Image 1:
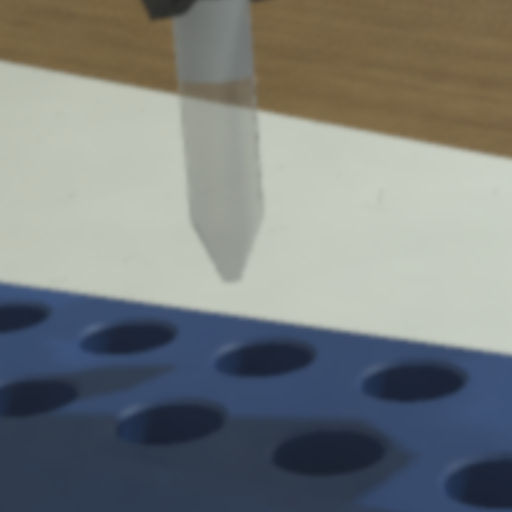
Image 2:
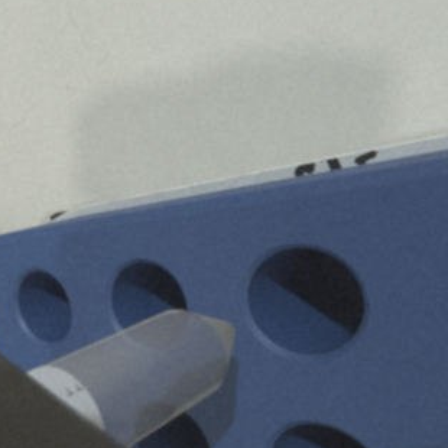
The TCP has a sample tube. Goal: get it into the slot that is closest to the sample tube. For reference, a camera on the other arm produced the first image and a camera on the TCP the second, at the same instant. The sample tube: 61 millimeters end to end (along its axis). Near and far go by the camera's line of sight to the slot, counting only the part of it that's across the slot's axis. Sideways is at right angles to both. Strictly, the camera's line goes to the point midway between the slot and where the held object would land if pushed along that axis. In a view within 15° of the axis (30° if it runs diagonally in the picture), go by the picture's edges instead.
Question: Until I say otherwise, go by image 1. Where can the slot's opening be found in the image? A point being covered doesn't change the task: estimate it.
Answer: [263, 356]

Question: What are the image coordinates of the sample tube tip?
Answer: [231, 279]

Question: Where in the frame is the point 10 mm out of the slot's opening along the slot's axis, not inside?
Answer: [258, 291]

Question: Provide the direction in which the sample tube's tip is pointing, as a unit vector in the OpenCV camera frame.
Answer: [0.04, 0.94, 0.34]

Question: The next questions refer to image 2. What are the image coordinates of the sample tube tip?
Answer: [225, 331]

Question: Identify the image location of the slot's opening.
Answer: [299, 303]

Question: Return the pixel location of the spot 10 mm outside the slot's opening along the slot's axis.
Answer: [262, 324]

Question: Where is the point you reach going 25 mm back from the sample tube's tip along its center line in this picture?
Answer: [94, 401]

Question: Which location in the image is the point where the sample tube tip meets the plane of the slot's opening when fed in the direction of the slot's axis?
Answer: [269, 307]

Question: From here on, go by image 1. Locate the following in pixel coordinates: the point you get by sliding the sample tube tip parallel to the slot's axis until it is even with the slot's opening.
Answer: [237, 354]

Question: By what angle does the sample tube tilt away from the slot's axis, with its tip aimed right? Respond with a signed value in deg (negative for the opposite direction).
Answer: 0

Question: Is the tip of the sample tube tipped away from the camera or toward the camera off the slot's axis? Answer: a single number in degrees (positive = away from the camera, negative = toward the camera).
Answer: 0

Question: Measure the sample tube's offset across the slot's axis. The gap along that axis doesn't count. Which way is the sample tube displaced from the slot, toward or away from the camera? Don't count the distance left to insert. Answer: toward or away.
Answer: away

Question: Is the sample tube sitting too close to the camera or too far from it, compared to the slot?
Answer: Too far
